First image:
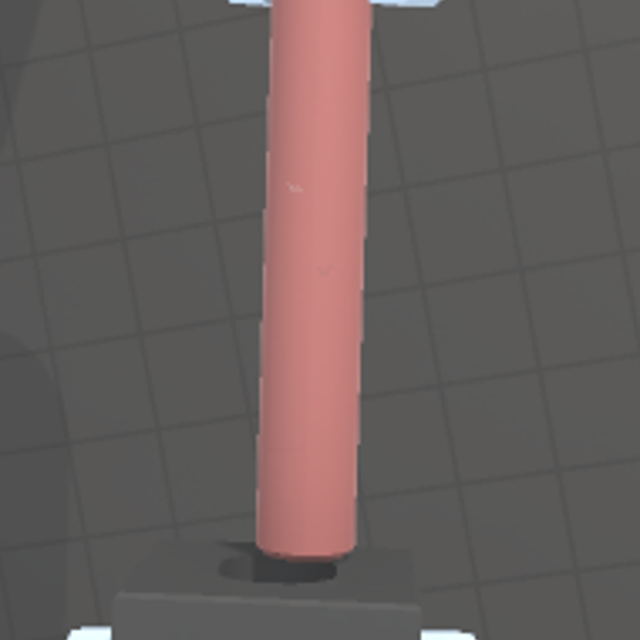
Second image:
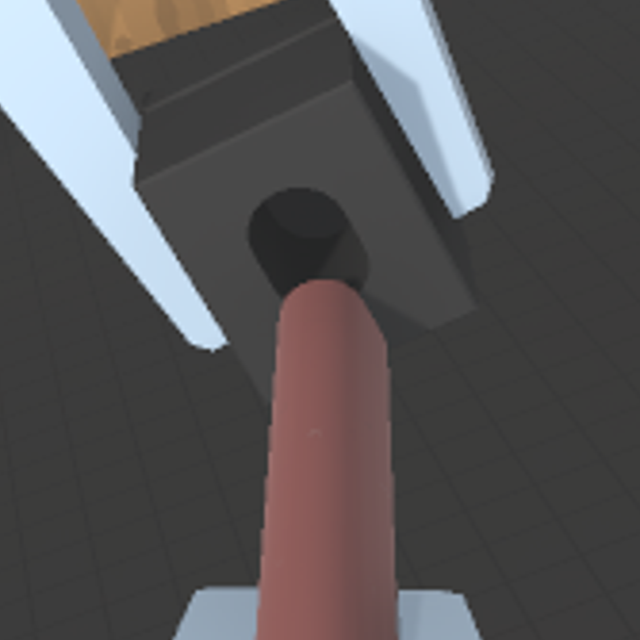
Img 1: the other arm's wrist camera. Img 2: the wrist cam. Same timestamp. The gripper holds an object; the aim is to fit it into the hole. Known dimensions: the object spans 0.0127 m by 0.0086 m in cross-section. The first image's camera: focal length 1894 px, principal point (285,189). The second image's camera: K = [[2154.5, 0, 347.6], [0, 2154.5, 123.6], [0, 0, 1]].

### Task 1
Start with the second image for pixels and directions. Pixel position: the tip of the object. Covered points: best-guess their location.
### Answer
(333,333)
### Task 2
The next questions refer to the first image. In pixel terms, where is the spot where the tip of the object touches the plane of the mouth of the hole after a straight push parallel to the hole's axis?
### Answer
(305,552)
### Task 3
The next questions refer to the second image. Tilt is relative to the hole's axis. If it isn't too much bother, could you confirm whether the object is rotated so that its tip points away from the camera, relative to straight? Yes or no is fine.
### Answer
Yes
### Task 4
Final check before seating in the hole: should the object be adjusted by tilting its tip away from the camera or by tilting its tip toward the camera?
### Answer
It should be adjusted by tilting its tip 4° toward the camera.
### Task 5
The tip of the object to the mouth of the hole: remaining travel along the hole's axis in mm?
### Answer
1 mm
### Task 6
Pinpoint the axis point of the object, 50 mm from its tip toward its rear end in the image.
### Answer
(328,619)
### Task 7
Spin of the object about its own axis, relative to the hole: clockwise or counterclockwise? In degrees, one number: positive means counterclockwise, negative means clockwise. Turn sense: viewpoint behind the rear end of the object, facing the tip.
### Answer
1
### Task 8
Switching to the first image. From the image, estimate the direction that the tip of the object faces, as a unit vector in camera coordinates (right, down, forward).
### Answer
[-0.03, 1.00, 0.05]
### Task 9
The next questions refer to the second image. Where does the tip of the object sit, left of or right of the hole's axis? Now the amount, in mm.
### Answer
Right, 2 mm
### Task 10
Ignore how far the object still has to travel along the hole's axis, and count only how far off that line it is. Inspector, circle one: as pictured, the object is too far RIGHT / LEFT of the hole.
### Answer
Right
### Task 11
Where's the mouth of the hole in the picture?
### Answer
(308,250)
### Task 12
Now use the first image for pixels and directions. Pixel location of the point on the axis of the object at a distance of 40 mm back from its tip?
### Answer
(319,89)
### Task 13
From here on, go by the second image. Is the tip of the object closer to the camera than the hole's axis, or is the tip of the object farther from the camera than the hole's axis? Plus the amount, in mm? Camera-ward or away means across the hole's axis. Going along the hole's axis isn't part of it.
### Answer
Farther, 9 mm
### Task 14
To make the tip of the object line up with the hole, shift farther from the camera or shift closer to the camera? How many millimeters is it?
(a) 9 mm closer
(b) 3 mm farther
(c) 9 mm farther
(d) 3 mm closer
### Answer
a
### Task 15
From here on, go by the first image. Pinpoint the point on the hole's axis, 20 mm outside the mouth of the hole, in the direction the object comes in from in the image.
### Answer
(285,327)
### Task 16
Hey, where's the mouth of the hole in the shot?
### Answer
(277,568)
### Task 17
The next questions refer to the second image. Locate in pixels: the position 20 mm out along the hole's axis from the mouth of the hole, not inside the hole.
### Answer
(313,355)
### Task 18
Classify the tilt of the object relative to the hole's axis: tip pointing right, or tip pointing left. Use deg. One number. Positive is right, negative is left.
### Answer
2
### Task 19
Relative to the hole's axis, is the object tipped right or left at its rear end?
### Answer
Left
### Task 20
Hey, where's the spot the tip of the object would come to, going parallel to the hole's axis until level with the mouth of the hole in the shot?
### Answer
(333,330)
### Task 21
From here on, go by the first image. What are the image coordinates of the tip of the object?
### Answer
(305,545)
